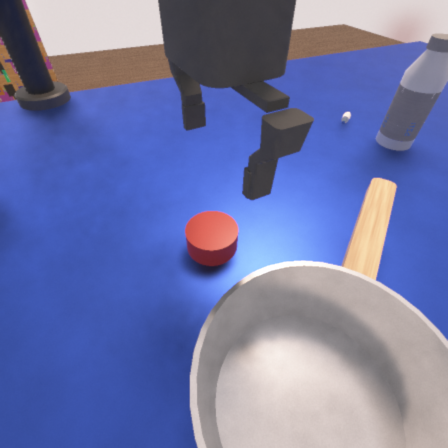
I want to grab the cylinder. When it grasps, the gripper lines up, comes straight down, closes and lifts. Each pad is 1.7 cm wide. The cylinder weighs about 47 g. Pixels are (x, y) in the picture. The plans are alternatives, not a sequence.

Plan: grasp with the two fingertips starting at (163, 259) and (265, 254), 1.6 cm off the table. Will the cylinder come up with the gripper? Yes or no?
No

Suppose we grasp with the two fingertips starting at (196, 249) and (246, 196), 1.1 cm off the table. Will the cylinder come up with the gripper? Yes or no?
No

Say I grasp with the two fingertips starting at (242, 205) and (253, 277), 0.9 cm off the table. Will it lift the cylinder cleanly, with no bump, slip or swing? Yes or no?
No

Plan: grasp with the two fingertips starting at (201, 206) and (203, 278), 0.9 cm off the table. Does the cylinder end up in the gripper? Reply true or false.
true

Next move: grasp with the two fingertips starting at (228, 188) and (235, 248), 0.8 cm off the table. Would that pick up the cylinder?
No.

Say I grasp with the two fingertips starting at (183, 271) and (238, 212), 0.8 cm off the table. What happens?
It's held firmly, and lifts cleanly.

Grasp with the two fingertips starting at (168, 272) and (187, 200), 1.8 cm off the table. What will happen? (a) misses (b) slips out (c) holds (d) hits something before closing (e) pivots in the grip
b

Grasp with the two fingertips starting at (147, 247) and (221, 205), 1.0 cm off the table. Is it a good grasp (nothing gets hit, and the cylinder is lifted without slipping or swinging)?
No

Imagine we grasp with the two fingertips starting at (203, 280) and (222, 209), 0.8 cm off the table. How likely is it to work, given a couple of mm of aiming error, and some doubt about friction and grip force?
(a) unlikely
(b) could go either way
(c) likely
c

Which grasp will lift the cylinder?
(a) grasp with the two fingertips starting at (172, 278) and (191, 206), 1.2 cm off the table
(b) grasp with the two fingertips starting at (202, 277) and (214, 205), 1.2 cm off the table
(b)
